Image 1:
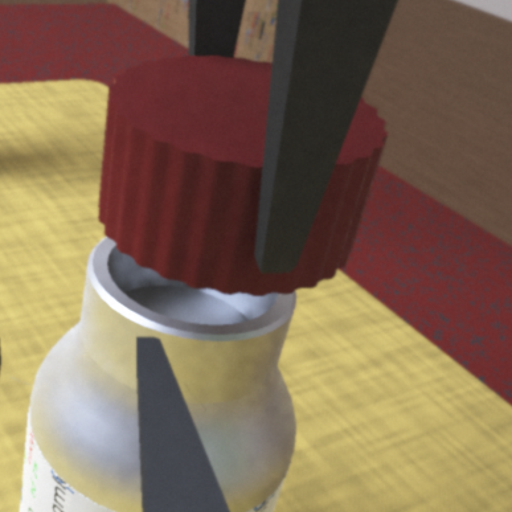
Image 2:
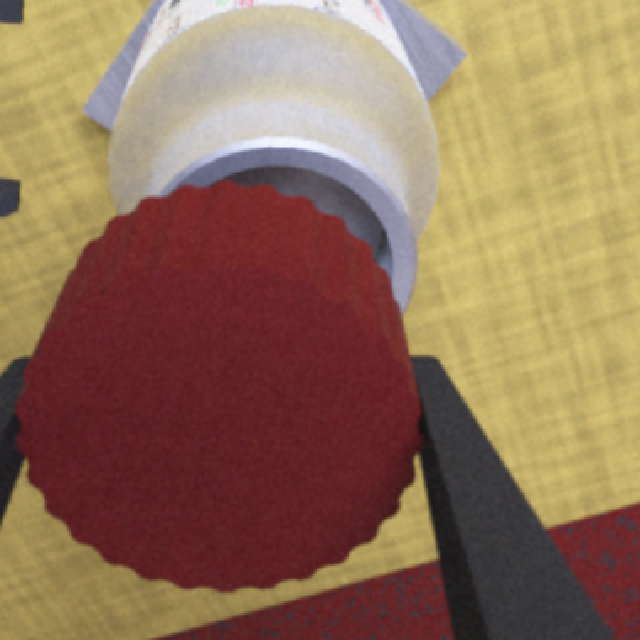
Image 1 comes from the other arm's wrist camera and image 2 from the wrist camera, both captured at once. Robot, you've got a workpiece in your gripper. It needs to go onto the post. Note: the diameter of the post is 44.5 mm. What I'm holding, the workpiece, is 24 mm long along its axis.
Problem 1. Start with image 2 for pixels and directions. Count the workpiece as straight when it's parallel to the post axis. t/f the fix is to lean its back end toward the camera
false

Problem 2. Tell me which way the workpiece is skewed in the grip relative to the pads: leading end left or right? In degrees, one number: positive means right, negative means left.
0

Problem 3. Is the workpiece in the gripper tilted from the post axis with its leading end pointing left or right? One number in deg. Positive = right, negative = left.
2

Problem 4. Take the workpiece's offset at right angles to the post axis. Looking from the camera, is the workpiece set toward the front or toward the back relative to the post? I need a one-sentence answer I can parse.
It is set toward the back.
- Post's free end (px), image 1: (193, 272)
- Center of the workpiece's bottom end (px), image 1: (223, 220)
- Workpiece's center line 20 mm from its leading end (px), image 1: (242, 124)
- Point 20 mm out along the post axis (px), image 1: (211, 187)
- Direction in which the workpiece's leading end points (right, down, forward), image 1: [-0.09, 0.81, 0.57]
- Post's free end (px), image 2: (277, 273)
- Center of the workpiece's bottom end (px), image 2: (230, 341)
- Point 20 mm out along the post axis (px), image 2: (278, 344)
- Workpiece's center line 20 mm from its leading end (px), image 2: (221, 425)
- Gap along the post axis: 16.5 mm
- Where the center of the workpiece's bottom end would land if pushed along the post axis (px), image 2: (234, 283)
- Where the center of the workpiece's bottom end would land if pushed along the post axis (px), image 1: (207, 291)
